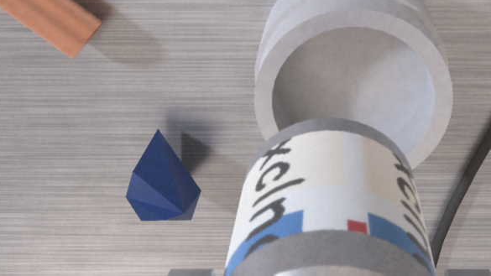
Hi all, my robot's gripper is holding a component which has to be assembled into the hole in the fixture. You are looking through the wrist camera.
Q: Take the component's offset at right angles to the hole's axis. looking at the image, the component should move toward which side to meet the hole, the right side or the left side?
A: the right side

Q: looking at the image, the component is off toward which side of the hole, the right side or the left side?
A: the left side

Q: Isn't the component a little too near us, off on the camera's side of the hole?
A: No

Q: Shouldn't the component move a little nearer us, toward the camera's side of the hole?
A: Yes
